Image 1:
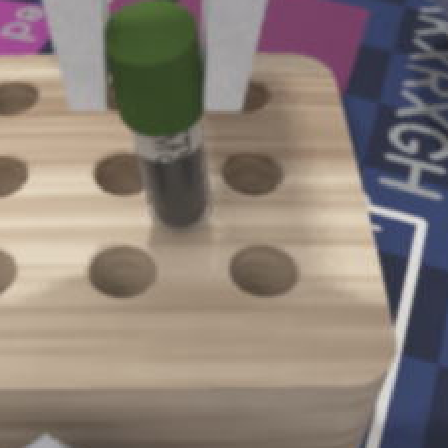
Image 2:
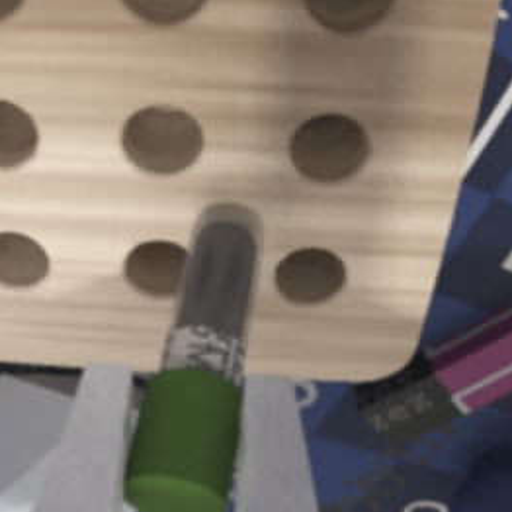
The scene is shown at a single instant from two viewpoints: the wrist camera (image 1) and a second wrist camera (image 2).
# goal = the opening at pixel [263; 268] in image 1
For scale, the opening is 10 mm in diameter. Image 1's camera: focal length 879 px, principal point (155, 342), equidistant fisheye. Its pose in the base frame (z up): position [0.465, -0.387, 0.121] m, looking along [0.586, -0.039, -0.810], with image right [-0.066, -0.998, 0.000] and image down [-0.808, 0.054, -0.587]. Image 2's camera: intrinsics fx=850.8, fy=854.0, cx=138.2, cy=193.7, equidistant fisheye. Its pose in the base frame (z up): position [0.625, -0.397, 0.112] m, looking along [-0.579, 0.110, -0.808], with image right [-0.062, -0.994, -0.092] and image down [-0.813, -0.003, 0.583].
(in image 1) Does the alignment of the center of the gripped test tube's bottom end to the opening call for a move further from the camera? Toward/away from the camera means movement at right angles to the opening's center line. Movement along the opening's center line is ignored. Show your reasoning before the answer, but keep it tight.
Image 1: tip at (181, 210), opening at (263, 268)
Image 2: tip at (228, 236), opening at (310, 278)
Let g be the gap along the axis, d the offset away from image 1's camera, and s the offset to the right in image 1
s ≈ -12.8 mm
In image 1 it looks 6.7 mm out along the axis: 0.66 g + 0.75 d + 0.06 s = 6.7
In image 2 it looks -6.3 mm out along the axis: 0.66 g - 0.71 d + 0.23 s = -6.3
Solving: g = 2.9 mm, d = 7.4 mm
Final answer: no
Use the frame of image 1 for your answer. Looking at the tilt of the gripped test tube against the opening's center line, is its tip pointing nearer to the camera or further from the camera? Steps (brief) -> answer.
If it were straight, the gripped test tube would be seen about 45° from end-on
It's seen about 35° from end-on
Its back end leans 45 - 35 = 10° nearer to the camera, so its tip points further from the camera
Final answer: further
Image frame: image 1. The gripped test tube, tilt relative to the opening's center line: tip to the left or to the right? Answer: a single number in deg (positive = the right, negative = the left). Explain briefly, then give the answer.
Tip at (181, 210)
30 mm back along its center line: (156, 71)
If it were straight, that would be at (186, 44)
The difference has a component of 25.7 px to the left
At about 8.06 px/mm, that's 25.7 / 8.06 = 3.2 mm
Its back end leans asin(3.2 / 30) = 6° that way, so its tip points to the right
Final answer: +6
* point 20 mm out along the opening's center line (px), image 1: (277, 167)
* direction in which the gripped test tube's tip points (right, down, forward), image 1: [0.13, 0.44, 0.89]
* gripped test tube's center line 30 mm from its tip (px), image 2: (185, 442)
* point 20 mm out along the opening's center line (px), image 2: (320, 388)
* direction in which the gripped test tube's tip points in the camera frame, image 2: [0.22, -0.70, 0.69]
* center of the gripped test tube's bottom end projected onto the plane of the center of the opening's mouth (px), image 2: (228, 222)
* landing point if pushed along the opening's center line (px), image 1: (181, 224)
